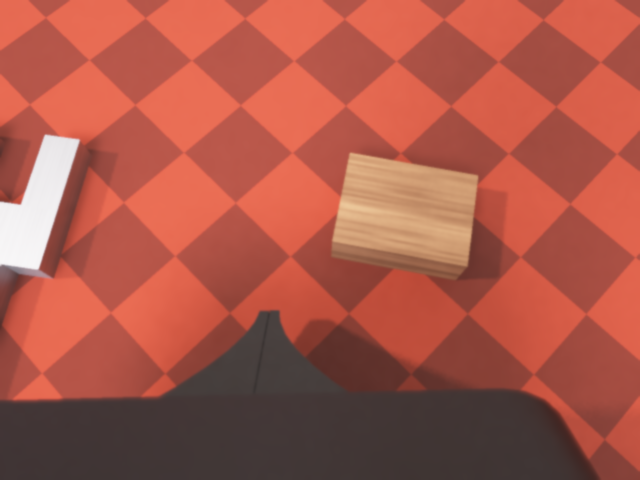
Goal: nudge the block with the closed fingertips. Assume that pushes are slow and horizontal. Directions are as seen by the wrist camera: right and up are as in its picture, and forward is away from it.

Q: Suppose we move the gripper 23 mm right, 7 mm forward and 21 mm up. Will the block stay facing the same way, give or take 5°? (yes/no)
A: no
